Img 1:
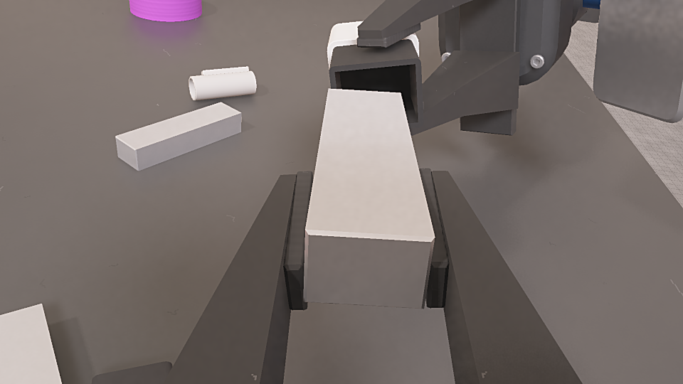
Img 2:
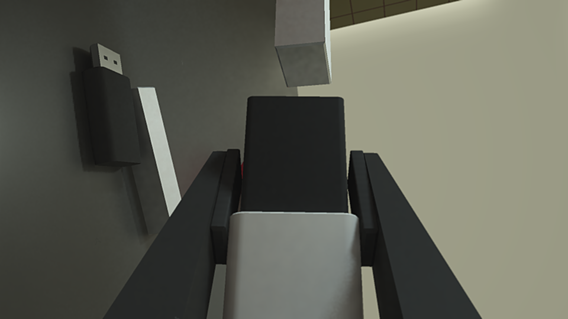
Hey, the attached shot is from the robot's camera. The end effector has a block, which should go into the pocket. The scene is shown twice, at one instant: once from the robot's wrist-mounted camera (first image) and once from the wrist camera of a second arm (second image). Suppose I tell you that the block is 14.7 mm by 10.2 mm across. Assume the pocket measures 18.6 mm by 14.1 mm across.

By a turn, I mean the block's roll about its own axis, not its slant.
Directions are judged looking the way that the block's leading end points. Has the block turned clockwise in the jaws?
Yes
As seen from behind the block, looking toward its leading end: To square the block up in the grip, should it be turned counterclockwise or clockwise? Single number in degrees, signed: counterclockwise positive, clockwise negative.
5
